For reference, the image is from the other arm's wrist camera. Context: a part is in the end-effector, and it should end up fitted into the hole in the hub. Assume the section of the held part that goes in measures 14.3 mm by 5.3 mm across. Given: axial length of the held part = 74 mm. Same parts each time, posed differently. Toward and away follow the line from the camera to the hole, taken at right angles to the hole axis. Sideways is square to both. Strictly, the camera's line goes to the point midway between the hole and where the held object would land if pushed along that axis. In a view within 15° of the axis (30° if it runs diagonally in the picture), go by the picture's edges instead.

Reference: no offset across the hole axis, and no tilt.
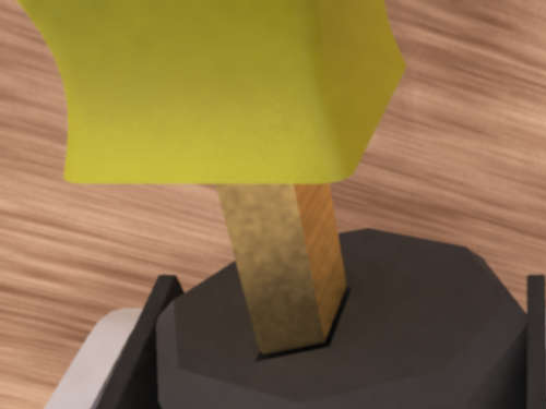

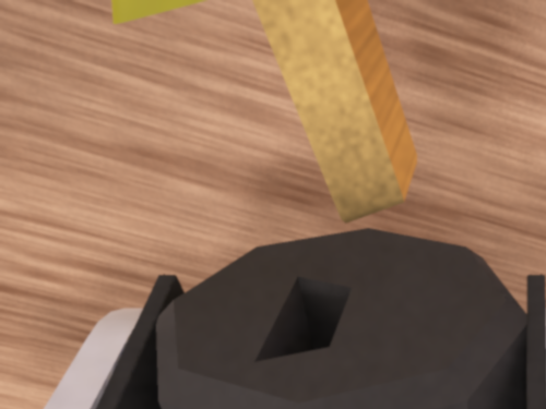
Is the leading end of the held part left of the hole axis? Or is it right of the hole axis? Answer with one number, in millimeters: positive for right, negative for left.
8.8
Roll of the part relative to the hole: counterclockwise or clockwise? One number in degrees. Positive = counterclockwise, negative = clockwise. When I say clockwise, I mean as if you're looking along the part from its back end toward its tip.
0.0

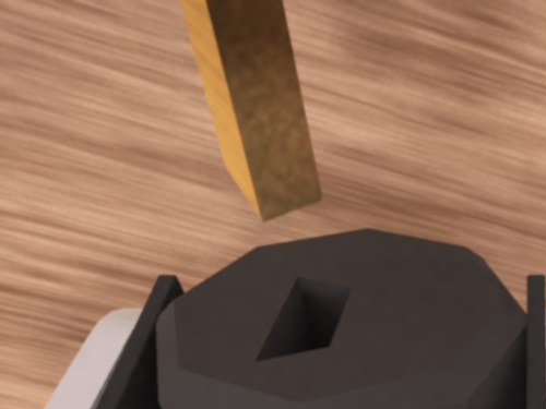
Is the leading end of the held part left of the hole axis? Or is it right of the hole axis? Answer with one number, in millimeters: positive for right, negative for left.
-0.7
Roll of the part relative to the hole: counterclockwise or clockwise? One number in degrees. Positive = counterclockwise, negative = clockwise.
29.0

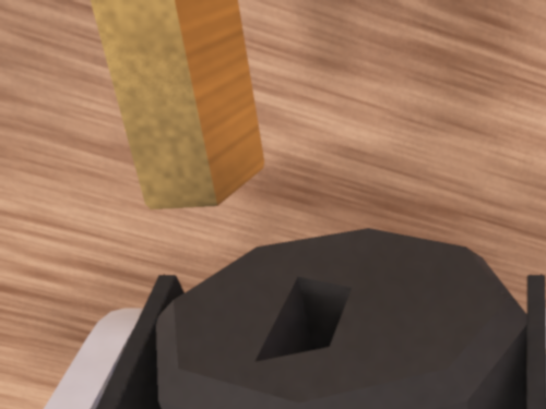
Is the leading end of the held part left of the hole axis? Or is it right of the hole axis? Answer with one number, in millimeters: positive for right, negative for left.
-5.5
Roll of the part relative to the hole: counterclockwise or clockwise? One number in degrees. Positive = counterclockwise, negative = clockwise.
-6.8

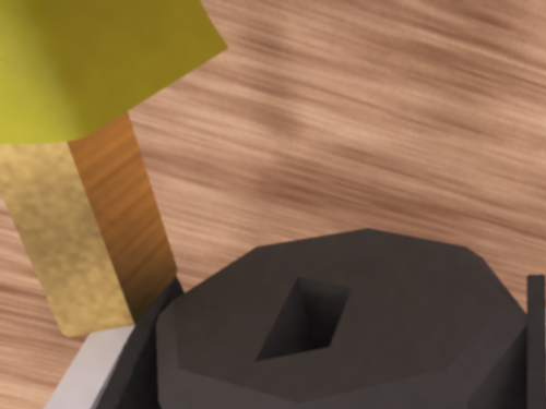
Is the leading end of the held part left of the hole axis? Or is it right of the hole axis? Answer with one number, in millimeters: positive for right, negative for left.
-15.0
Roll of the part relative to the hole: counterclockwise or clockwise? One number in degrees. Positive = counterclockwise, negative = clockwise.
0.0

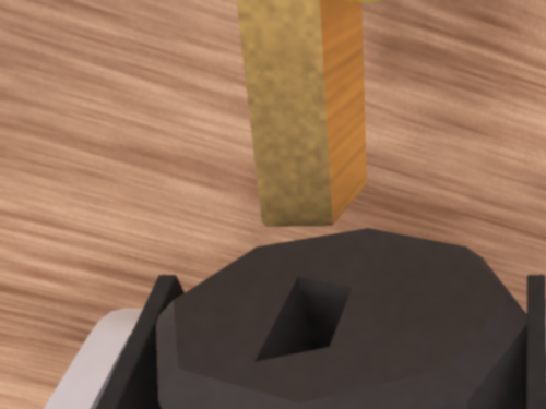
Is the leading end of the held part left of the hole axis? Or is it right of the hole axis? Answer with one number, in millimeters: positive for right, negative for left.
3.1
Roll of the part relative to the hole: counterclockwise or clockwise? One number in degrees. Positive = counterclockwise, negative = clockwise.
-6.2

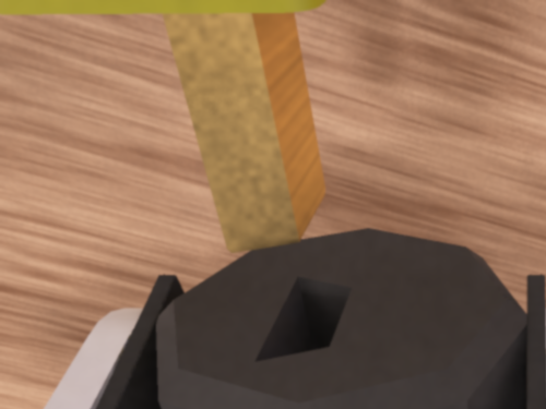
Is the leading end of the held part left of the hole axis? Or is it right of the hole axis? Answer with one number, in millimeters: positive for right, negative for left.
-0.4
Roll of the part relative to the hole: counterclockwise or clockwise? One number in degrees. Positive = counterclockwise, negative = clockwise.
0.0

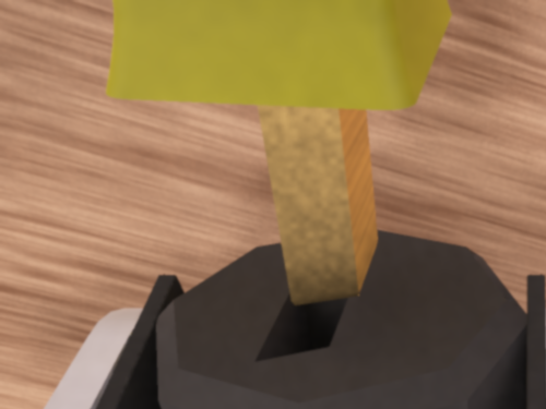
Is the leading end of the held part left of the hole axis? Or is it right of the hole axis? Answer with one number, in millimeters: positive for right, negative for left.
3.6
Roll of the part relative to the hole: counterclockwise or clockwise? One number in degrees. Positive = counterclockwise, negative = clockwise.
0.0
